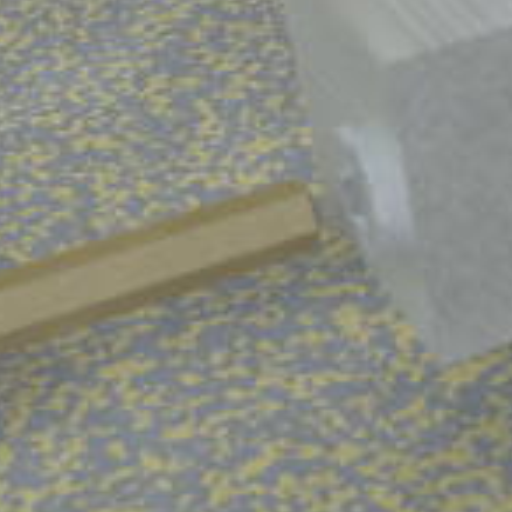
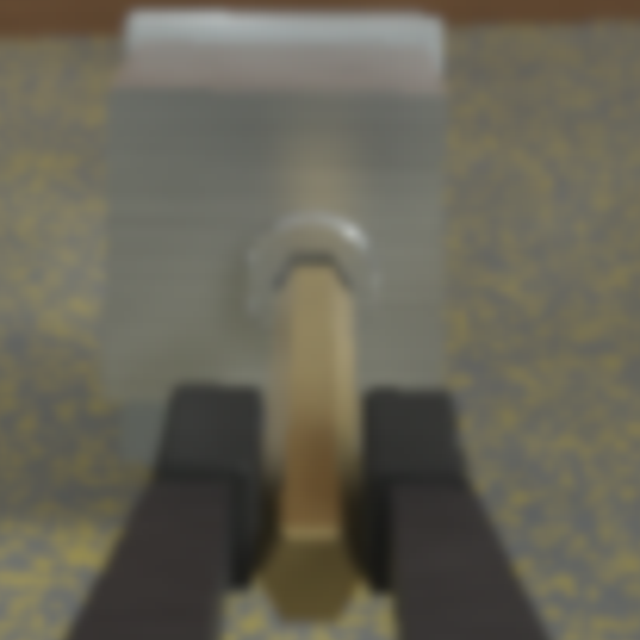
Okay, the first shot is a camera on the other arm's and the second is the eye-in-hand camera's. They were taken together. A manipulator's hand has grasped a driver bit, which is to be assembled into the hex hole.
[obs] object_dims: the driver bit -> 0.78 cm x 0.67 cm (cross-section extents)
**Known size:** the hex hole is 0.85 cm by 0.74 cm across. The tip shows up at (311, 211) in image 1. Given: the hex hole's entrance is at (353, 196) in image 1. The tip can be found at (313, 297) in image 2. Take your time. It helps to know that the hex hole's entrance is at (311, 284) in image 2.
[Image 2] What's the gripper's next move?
It's lined up and straight, so guide it straight in.
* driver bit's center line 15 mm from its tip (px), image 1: (169, 257)
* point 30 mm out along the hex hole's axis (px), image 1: (68, 289)
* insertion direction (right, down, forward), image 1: [0.90, -0.29, 0.32]
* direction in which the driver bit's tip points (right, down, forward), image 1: [0.90, -0.29, 0.32]
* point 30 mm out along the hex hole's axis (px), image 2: (309, 380)
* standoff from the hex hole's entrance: 5 mm
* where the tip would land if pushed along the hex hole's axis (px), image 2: (313, 284)
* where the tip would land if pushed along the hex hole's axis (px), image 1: (354, 197)
